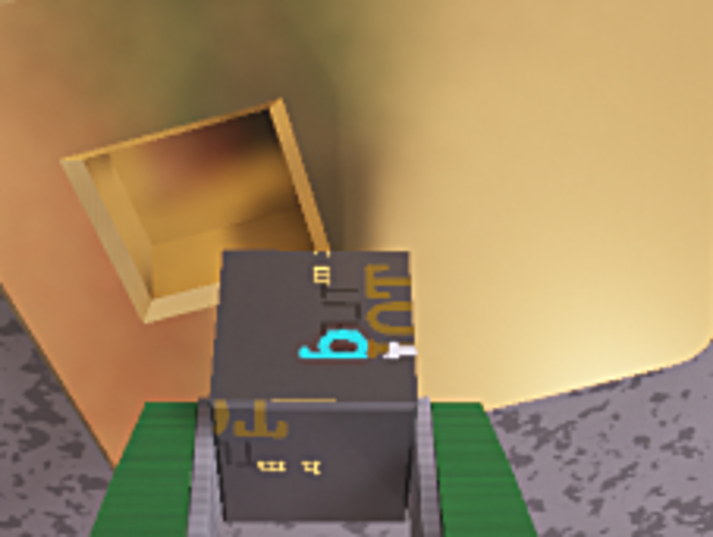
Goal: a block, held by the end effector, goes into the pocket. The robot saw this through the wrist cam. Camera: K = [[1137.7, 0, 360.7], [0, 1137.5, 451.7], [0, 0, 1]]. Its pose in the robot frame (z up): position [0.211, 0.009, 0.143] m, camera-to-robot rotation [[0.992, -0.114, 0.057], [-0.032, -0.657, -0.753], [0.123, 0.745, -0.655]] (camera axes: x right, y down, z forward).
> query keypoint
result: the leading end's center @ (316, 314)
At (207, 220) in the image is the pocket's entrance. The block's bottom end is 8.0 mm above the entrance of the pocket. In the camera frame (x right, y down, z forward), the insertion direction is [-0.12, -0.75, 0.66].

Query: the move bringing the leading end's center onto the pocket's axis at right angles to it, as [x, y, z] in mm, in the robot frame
[-12.6, 10.8, 0.0]
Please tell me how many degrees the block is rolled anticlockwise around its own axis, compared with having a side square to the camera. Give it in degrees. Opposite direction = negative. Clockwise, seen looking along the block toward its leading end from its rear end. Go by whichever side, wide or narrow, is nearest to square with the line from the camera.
1
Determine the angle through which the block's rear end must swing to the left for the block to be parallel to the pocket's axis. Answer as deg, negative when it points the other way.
-6
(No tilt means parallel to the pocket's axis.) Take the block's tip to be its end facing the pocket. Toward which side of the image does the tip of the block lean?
Right
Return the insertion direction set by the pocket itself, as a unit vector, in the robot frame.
[0.00, 0.00, -1.00]
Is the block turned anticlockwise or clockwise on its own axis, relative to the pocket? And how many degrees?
14° clockwise
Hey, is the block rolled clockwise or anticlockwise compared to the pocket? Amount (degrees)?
14° clockwise
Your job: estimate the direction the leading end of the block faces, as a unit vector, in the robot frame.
[0.11, 0.05, -0.99]
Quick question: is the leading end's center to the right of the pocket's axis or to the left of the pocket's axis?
right
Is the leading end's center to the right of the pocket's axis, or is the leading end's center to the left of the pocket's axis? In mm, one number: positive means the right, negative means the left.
12.8
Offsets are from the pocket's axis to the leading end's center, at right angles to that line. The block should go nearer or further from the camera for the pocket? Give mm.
Nearer, 10.6 mm.
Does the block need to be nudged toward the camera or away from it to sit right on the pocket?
Toward it
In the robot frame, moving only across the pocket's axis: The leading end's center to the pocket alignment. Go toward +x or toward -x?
-x
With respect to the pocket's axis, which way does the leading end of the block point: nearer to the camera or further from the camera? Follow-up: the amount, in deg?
3° nearer
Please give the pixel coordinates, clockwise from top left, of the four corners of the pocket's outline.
(81, 168), (270, 117), (319, 266), (152, 309)
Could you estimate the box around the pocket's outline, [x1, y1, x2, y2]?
[81, 117, 319, 309]
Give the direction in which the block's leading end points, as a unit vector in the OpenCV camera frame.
[-0.02, -0.78, 0.62]
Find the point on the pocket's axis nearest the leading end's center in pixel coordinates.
(209, 259)
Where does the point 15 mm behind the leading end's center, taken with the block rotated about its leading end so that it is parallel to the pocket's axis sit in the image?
(328, 395)
